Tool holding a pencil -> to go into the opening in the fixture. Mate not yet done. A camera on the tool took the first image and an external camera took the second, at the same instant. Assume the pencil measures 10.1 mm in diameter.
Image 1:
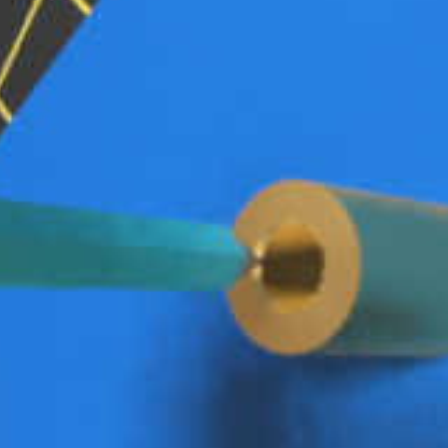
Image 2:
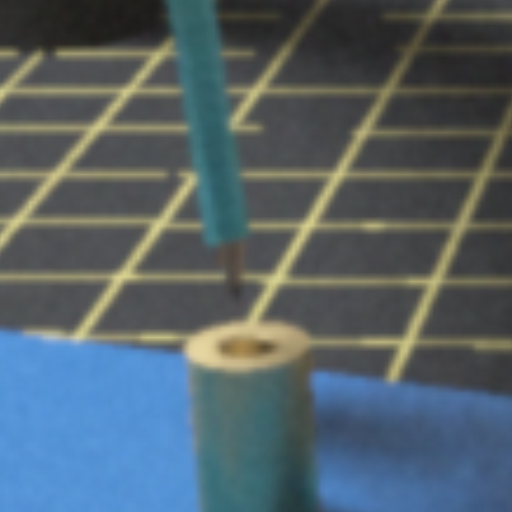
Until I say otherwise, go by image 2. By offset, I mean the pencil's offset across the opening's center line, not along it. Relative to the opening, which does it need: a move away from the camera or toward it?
toward
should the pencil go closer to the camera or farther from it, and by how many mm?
closer to the camera, 3 mm
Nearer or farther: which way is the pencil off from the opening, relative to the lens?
Farther
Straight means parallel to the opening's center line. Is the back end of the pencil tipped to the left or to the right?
left
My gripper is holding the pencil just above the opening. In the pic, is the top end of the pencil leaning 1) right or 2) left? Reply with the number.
2
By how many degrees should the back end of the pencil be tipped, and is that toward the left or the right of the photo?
4.7°, toward the right.
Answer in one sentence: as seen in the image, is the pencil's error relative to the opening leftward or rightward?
Its error is leftward.
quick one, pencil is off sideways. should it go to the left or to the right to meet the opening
to the right
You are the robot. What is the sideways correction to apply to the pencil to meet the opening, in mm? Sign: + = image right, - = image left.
+1 mm
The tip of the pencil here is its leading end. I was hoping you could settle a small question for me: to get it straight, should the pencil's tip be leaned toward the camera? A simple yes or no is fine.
No
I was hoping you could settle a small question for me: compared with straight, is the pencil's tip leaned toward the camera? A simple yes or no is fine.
Yes
